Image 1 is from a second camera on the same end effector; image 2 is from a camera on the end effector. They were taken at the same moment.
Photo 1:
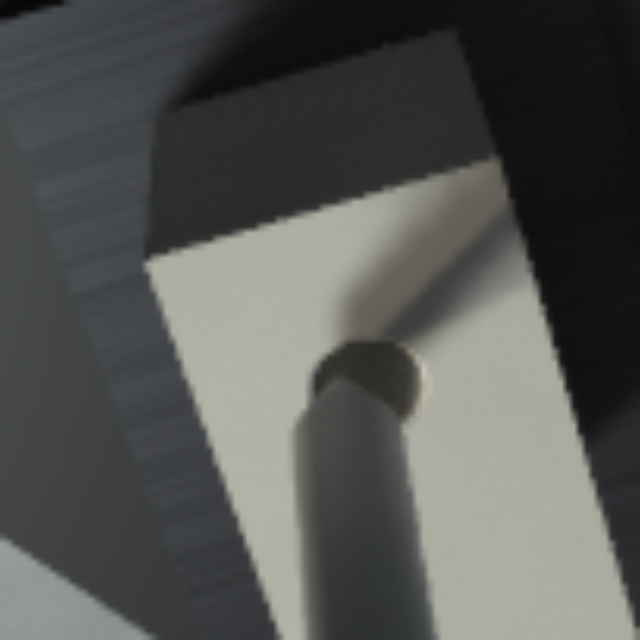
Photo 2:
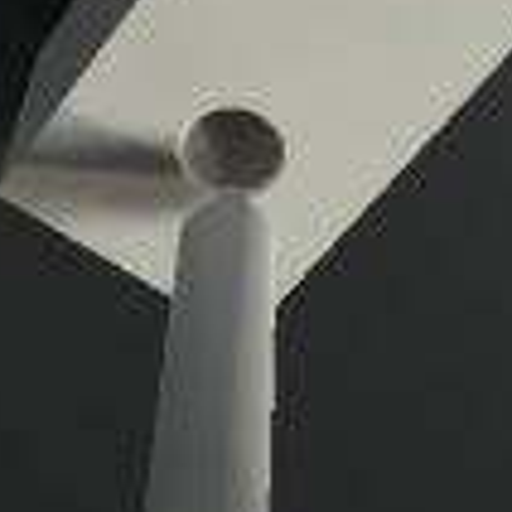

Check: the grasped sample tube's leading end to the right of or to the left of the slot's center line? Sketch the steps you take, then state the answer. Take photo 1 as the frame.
Leading end at (340, 388), slot at (368, 390)
Gap along the axis ≈ 3.0 mm
Pushed straight in, it lands at (338, 372)
Its miss has a component of 26.5 px to the left
Scale that way ≈ 10.14 px/mm
Offset = 26.5 / 10.14 = 2.6 mm
Answer: left
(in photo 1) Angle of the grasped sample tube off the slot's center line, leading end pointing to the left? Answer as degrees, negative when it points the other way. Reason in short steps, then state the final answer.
Leading end at (340, 388)
30 mm back along its center line: (363, 576)
If it were straight, that would be at (363, 576)
The difference has a component of 0.0 px to the right
At about 12.1 px/mm, that's 0.0 / 12.1 = 0.0 mm
Its rear end leans asin(0.0 / 30) = 0° that way
Answer: 0
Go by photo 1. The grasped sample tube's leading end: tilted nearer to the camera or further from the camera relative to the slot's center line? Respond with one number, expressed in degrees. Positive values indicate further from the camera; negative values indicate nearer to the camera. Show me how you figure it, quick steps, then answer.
If it were straight, the grasped sample tube would be seen about 31° from end-on
It's seen about 31° from end-on
Its rear end leans 31 - 31 = 0°
Answer: 0
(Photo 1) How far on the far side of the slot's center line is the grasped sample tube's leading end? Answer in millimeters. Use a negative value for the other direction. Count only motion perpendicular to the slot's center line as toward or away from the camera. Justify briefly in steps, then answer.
Photo 1: leading end at (340, 388), slot at (368, 390)
Photo 2: leading end at (231, 195), slot at (231, 154)
Let g be the gap along the axis, d the offset away from photo 1's camera, and s the offset to the right in photo 1
s ≈ -2.6 mm
In photo 1 it looks -0.6 mm out along the axis: 0.52 g + 0.86 d + 0.01 s = -0.6
In photo 2 it looks 4.6 mm out along the axis: 0.52 g - 0.65 d - 0.56 s = 4.6
Solving: g = 3.0 mm, d = -2.5 mm
Answer: -2.5
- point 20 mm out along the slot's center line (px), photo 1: (384, 507)
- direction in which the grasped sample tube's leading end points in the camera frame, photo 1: [-0.08, -0.30, 0.95]
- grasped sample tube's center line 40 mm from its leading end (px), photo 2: (212, 434)
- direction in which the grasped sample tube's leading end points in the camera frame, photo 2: [0.06, -0.56, 0.83]
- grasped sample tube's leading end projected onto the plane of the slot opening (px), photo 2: (232, 181)
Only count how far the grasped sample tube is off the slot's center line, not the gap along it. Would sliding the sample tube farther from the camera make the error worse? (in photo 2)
Yes
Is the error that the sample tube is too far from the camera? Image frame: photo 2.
Yes
